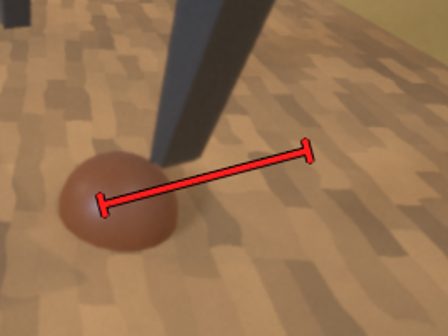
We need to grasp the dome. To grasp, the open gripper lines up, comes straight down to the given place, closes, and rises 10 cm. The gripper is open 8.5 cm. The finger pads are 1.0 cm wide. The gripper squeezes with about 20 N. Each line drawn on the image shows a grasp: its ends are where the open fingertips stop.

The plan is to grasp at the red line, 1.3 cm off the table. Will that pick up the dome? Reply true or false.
false
